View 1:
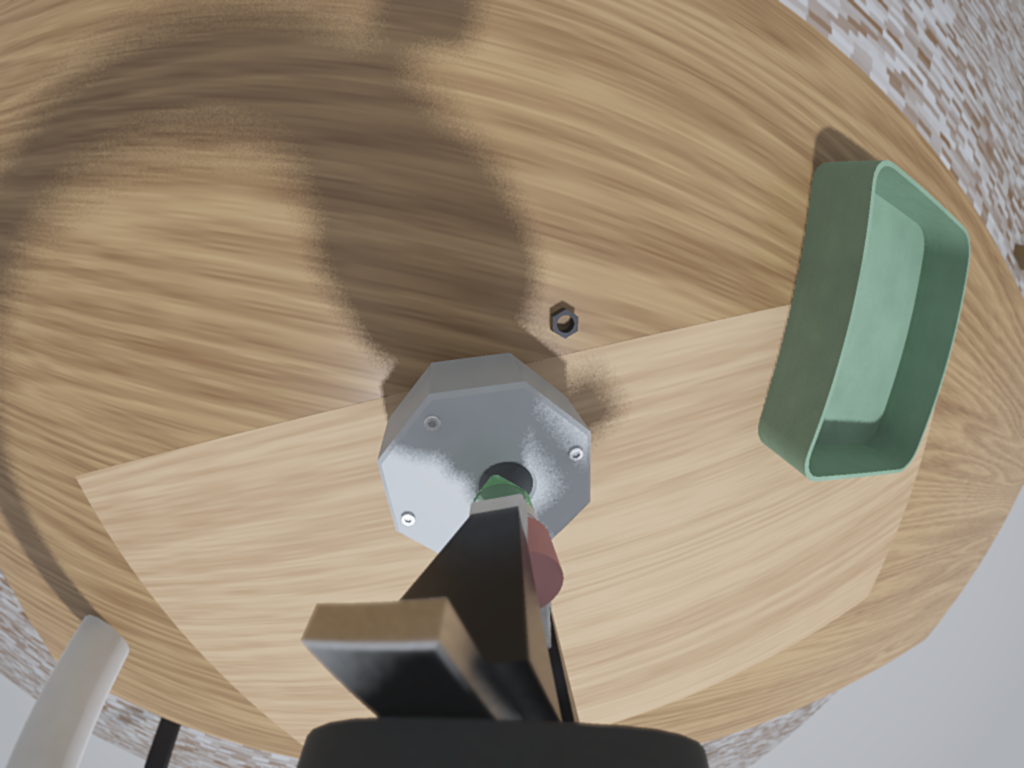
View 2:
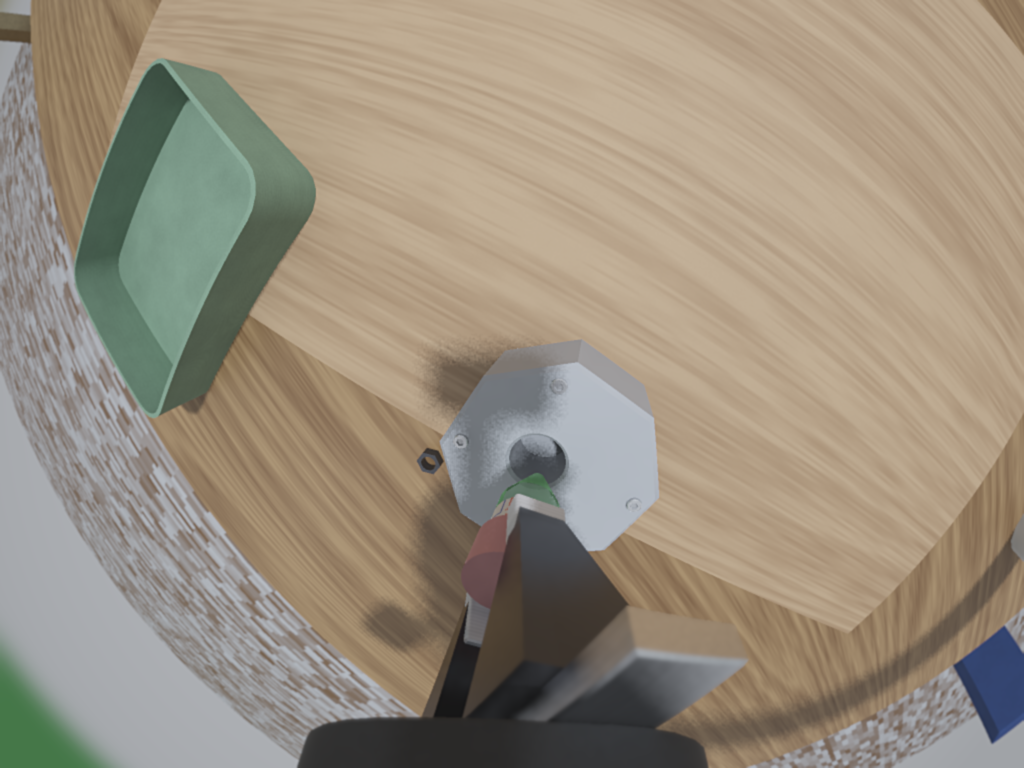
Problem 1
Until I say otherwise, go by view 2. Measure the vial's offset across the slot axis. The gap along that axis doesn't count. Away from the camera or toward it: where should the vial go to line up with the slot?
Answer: Toward it
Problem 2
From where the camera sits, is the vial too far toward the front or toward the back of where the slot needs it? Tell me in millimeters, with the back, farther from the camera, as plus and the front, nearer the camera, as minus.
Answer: +5.2 mm
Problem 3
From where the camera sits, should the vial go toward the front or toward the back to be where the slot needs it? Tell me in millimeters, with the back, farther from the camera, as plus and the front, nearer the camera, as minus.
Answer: -5.2 mm
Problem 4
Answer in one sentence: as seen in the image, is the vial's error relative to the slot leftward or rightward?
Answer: Its error is rightward.
